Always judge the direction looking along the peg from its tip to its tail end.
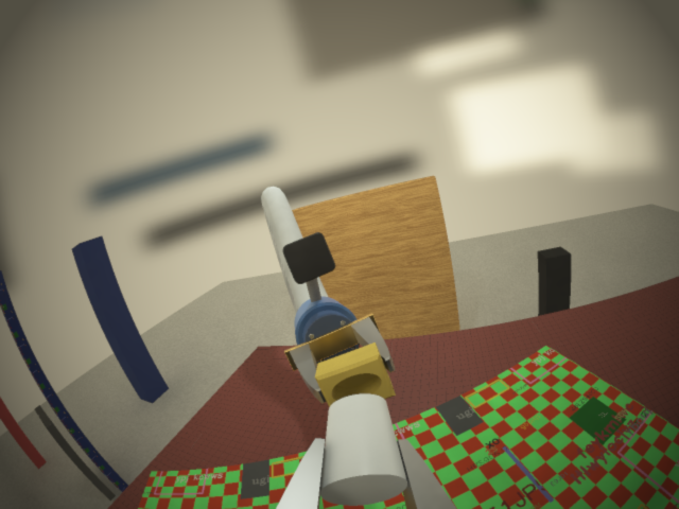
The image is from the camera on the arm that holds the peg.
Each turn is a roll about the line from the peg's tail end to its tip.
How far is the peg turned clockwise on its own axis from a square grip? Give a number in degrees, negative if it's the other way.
+13

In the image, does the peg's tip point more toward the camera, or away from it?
Away

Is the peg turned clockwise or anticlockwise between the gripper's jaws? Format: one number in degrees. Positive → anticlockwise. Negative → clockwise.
-13
